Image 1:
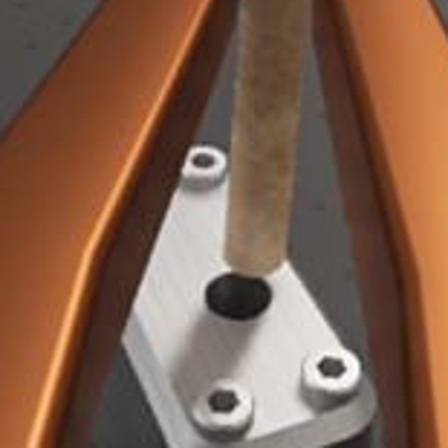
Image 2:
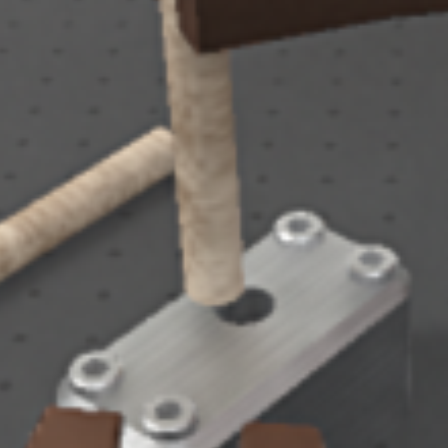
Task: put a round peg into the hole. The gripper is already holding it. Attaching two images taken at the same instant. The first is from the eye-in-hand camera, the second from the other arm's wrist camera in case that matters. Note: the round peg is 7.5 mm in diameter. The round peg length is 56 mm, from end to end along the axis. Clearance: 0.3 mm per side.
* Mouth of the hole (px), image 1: (238, 295)
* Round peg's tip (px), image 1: (254, 254)
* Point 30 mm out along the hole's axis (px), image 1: (257, 67)
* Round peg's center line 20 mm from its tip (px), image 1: (266, 106)
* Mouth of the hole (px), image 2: (244, 305)
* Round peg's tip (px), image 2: (215, 287)
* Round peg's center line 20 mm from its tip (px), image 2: (205, 156)
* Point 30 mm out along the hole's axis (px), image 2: (231, 107)
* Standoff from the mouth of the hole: 3.0 mm
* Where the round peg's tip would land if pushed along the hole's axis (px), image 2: (216, 305)
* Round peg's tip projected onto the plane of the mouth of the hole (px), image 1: (252, 276)
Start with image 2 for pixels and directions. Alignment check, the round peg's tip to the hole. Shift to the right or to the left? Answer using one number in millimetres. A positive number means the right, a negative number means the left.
3.6
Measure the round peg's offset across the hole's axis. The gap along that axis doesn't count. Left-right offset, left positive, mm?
3.6 mm
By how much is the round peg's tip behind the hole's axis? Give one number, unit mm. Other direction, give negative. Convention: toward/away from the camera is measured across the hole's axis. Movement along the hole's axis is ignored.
0.3
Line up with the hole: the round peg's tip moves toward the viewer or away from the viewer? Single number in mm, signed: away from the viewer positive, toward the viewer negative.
-0.3
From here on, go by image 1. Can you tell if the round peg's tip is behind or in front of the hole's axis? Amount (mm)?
3.3 mm behind
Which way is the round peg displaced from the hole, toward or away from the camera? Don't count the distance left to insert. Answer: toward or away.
away
